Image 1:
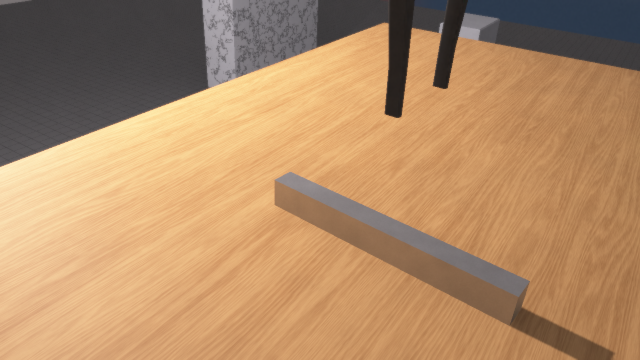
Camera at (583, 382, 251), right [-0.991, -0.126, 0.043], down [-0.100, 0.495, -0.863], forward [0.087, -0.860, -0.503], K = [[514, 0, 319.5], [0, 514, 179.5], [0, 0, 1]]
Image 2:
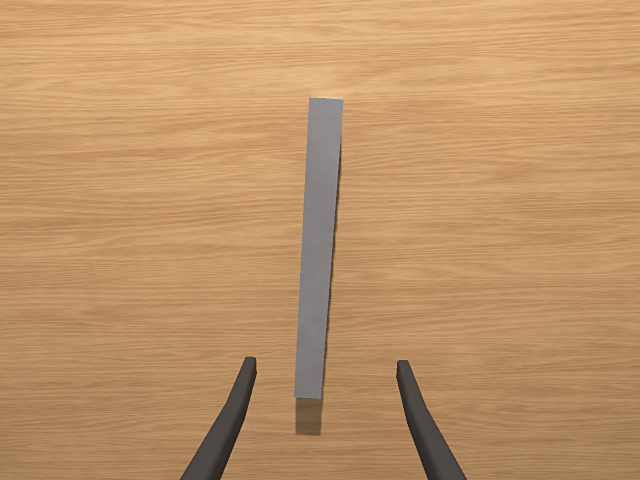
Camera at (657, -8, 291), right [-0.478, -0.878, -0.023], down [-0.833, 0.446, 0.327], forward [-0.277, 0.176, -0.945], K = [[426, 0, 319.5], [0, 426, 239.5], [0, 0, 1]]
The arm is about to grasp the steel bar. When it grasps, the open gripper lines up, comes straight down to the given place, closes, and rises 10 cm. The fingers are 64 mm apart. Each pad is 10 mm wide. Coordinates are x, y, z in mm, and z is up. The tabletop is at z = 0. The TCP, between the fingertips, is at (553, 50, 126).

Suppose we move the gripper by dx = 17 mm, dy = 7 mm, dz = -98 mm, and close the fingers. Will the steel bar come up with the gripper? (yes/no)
no
